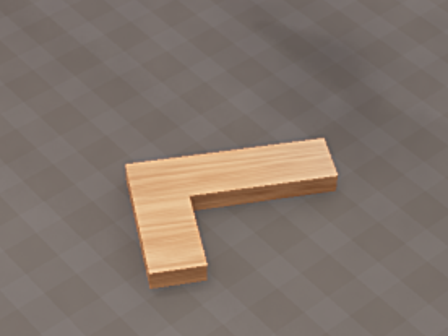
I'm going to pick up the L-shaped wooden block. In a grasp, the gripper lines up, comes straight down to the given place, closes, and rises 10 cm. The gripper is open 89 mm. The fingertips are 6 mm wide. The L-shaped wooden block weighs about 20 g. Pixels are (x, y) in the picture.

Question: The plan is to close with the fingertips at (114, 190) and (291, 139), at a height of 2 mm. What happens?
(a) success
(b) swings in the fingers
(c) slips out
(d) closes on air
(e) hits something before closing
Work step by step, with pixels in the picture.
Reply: Way in: clear.
The fingers overlap it by 8 mm from their tips.
They meet a corner or a slope.
That's too steep for friction to hold.
Answer: c
